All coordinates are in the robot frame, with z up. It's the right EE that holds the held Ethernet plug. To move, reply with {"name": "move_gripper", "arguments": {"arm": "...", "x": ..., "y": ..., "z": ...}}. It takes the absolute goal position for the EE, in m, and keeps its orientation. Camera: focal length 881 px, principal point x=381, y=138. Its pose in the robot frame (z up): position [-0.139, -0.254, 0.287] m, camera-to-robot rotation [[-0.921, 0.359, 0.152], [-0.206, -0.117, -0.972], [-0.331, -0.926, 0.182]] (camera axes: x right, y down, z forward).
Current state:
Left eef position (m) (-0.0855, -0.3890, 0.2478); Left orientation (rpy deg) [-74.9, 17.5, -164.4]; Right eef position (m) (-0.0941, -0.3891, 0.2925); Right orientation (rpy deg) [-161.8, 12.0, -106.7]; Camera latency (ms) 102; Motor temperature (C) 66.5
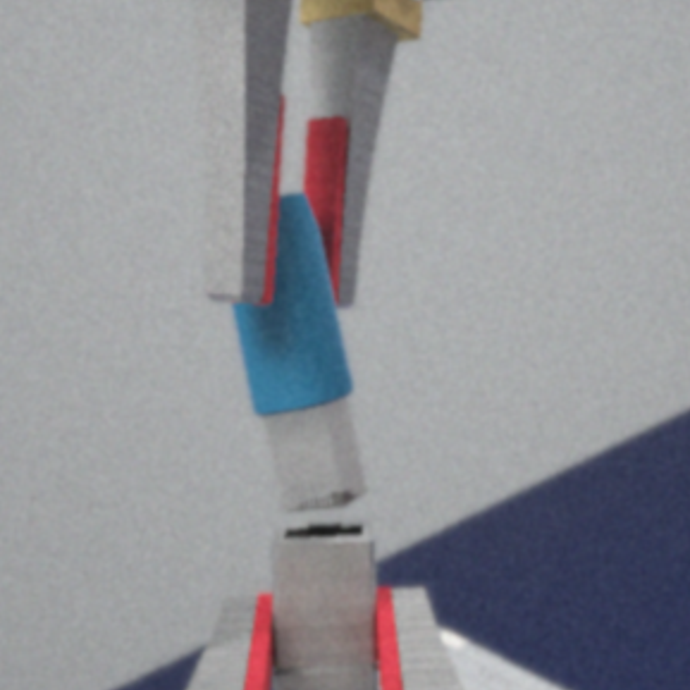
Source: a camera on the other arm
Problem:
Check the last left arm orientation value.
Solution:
[-74.9, 17.5, -164.4]
